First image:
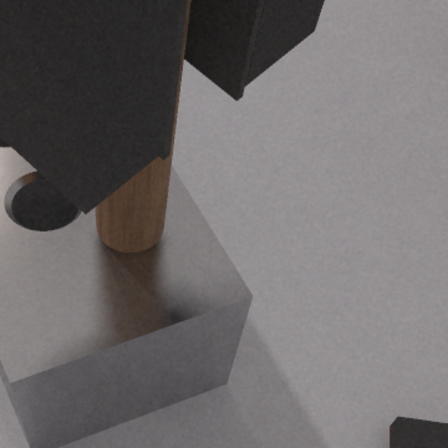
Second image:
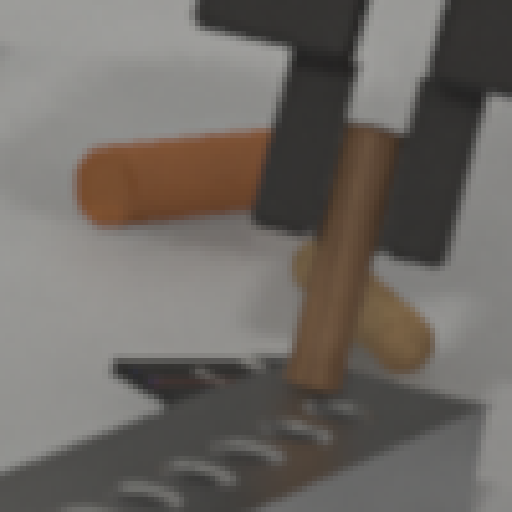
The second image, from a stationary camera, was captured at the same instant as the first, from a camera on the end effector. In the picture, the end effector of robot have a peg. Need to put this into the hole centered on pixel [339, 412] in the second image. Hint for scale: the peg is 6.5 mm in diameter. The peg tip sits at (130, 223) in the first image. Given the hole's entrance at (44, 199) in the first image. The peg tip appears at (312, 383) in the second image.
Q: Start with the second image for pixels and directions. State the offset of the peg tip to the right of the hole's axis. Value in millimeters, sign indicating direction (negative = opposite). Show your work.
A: Tip at (312, 383), hole at (339, 412)
Gap along the axis ≈ 0.5 mm
Pushed straight in, it lands at (311, 388)
Its miss has a component of 31.3 px to the left
Scale that way ≈ 9.24 px/mm
Offset = 31.3 / 9.24 = 3.4 mm
Answer: -3.4
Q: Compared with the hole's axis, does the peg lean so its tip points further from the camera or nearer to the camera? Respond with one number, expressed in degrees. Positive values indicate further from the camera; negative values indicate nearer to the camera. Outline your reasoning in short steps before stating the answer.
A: If it were straight, the peg would be seen about 75° from end-on
It's seen about 81° from end-on
Its top leans 81 - 75 = 6° further from the camera, so its tip points nearer to the camera
Answer: -6
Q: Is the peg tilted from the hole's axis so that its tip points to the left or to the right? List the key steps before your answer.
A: Tip at (312, 383)
20 mm back along its center line: (355, 210)
If it were straight, that would be at (340, 210)
The difference has a component of 14.3 px to the right
At about 9.24 px/mm, that's 14.3 / 9.24 = 1.5 mm
Its top leans asin(1.5 / 20) = 4° that way, so its tip points to the left
Answer: Left
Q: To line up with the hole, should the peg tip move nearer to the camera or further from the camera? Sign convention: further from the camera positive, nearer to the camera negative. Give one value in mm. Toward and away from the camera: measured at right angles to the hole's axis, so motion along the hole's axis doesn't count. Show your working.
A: The second image: tip at (312, 383), hole at (339, 412)
The first image: tip at (130, 223), hole at (44, 199)
Let g be the gap along the axis, d the offset away from the second image's camera, and s the offset to the right in the second image
s ≈ -3.4 mm
In the second image it looks 2.7 mm out along the axis: 0.97 g + 0.26 d = 2.7
In the first image it looks -2.9 mm out along the axis: 0.73 g - 0.56 d - 0.4 s = -2.9
Solving: g = 0.6 mm, d = 8.3 mm
Answer: -8.3
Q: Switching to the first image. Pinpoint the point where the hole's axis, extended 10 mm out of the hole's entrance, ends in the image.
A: (31, 104)
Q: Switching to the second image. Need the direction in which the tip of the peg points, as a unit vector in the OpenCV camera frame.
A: [-0.20, 0.96, 0.18]
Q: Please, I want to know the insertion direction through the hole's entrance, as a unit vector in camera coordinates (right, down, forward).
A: [-0.11, 0.96, 0.26]
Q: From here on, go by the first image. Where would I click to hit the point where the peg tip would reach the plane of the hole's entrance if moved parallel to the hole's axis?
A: (130, 227)
